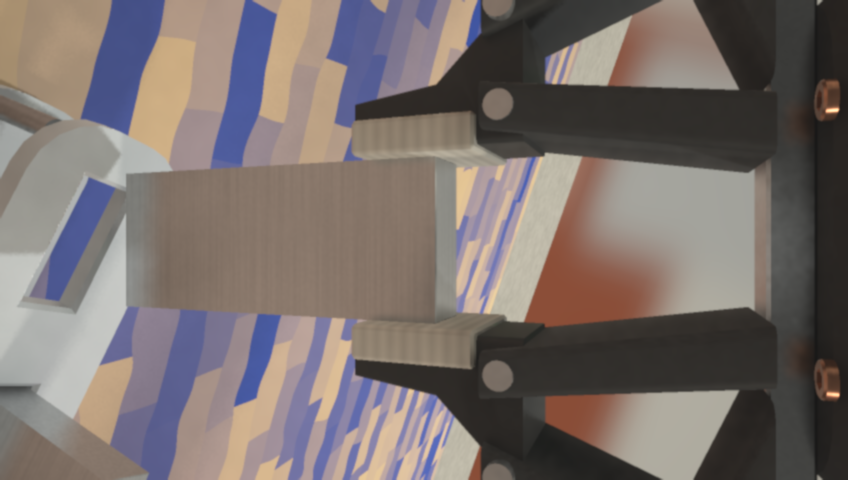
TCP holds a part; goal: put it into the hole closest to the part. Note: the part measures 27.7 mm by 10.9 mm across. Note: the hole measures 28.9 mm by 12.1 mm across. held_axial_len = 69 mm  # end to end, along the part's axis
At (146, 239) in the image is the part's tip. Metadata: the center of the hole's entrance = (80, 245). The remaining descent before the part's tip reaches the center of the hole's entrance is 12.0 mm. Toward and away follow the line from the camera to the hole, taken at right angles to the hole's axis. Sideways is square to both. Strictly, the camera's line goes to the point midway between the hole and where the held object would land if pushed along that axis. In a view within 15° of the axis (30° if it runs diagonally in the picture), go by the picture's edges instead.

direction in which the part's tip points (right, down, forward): [-0.93, 0.00, 0.37]
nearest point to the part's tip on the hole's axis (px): (117, 265)
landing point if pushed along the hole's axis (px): (109, 221)
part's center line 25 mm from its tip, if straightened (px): (232, 282)
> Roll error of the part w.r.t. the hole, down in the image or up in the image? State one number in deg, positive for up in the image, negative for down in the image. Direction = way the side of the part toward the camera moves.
-14
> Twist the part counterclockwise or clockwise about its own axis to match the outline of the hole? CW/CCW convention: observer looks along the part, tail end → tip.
clockwise
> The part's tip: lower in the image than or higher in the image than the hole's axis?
higher
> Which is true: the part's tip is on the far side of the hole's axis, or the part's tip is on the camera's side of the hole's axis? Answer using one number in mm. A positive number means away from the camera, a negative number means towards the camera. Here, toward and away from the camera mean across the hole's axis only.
+3.0
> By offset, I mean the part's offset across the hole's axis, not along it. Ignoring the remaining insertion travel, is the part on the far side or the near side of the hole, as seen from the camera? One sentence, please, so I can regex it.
It is on the far side.
